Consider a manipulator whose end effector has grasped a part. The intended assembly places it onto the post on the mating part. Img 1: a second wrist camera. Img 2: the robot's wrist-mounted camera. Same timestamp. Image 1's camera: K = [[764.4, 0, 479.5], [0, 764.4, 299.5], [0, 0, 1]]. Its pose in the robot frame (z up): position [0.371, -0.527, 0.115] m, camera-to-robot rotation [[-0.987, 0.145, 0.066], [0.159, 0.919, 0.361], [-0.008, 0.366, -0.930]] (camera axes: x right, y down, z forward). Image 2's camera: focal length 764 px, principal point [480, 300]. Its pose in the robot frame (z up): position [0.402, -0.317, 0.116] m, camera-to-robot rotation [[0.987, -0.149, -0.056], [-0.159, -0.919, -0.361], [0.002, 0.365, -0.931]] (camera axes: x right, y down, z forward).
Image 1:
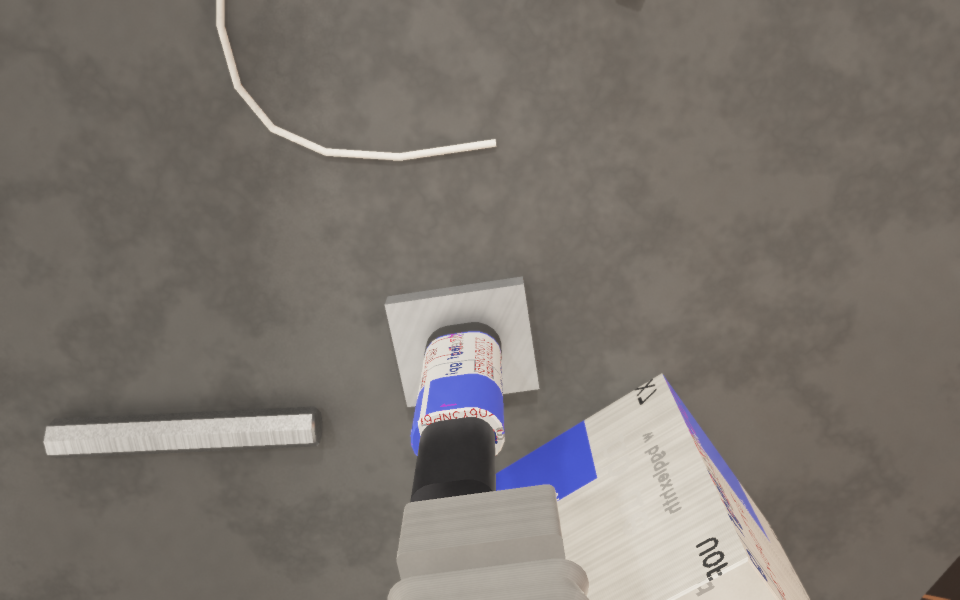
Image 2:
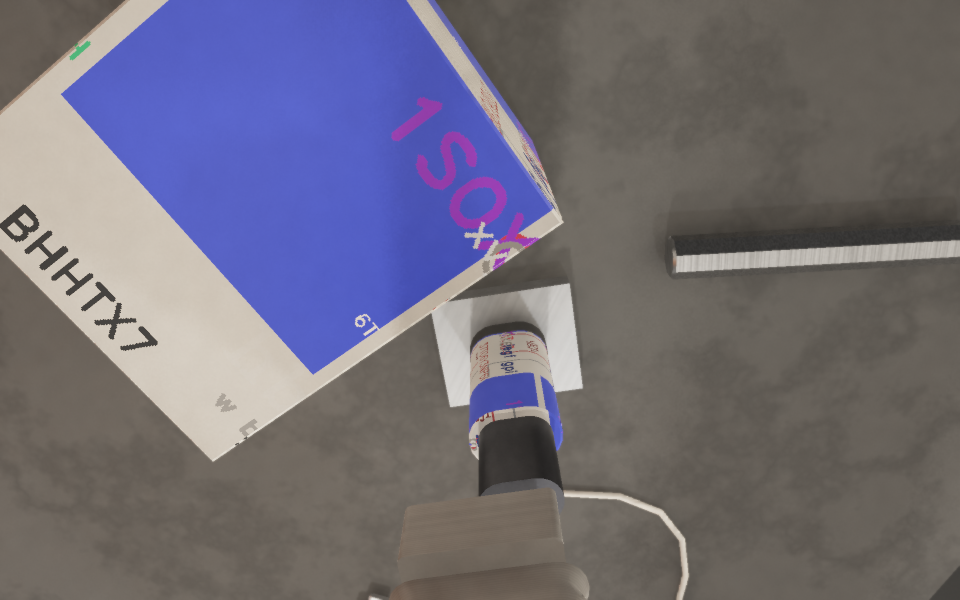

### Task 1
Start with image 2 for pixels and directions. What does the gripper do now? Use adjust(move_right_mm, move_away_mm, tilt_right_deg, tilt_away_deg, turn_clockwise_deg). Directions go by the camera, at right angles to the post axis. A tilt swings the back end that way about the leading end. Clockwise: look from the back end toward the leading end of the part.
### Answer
adjust(7.7, -0.2, 0, 0, 0)
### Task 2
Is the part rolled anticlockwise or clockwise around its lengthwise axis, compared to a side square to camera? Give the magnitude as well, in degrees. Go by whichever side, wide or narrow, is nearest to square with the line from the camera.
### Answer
8 degrees anticlockwise
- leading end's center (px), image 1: [487, 540]
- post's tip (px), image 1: [453, 504]
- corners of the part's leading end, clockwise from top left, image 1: [402, 502], [554, 482], [568, 576], [424, 594]
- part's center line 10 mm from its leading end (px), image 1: [487, 573]
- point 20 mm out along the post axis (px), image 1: [449, 565]
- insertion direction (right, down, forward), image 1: [0.01, -0.37, 0.93]
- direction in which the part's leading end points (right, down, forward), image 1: [0.00, -0.37, 0.93]
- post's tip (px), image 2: [521, 503]
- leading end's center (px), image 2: [487, 543]
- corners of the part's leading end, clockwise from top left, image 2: [403, 505], [554, 485], [568, 579], [425, 596]
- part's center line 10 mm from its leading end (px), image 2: [488, 576]
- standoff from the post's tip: 1.3 cm
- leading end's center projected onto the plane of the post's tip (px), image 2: [487, 505]
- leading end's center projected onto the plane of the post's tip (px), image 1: [487, 502]
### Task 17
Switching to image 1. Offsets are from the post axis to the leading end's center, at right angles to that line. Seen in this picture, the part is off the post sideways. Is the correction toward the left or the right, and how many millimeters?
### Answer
Toward the left, 8 mm
